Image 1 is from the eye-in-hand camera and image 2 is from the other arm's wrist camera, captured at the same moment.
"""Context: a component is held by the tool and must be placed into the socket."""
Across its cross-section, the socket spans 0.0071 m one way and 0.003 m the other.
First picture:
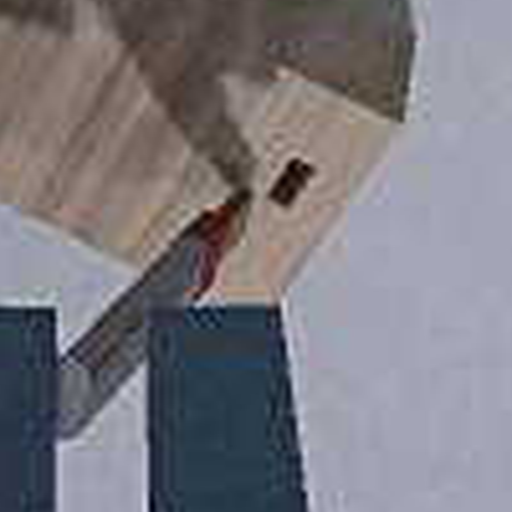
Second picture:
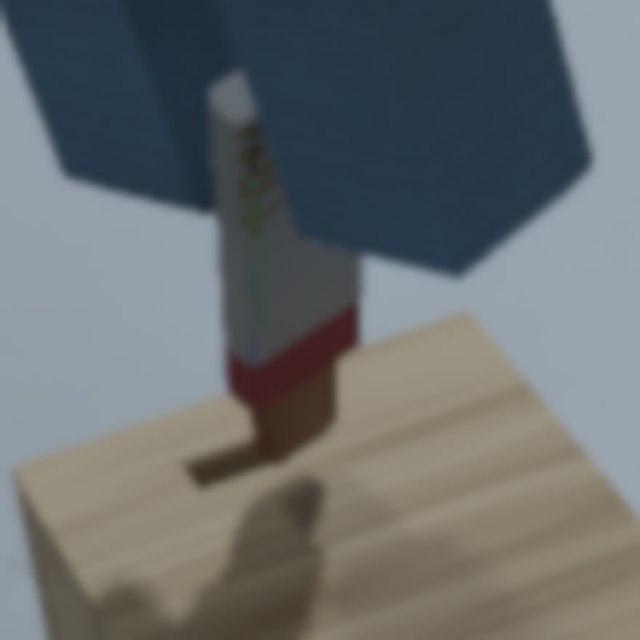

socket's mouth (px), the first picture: (289, 183)
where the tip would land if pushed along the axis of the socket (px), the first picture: (249, 190)
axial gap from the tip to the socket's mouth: 3.0 mm
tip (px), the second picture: (295, 443)
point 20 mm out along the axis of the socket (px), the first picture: (261, 296)

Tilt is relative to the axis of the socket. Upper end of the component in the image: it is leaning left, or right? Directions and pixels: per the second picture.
right

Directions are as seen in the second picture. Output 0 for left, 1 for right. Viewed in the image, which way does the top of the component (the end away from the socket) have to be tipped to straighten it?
0
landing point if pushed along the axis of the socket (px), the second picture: (298, 473)
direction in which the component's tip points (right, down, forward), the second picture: [-0.13, 0.50, 0.85]

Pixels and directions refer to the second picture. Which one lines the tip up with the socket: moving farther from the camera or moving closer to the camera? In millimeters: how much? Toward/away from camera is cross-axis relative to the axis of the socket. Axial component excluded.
farther, 2.2 mm

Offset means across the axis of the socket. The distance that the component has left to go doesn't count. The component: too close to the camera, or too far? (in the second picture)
Too close

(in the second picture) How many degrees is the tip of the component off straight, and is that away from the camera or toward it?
17°, away from the camera

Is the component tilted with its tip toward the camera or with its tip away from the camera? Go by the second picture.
It's tilted 17° with its tip away from the camera.

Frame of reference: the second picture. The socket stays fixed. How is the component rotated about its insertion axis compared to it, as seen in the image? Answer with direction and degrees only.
counterclockwise 14 degrees

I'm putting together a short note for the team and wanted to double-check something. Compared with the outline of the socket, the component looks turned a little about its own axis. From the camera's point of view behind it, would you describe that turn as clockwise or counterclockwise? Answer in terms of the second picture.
Counterclockwise
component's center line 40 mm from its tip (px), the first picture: (81, 384)
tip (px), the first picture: (245, 206)
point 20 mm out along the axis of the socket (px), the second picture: (206, 248)

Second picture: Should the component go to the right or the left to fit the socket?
It should go to the left.

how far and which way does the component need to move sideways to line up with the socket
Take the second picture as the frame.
4.5 mm left
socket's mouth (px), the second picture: (235, 460)
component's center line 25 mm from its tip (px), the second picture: (292, 244)
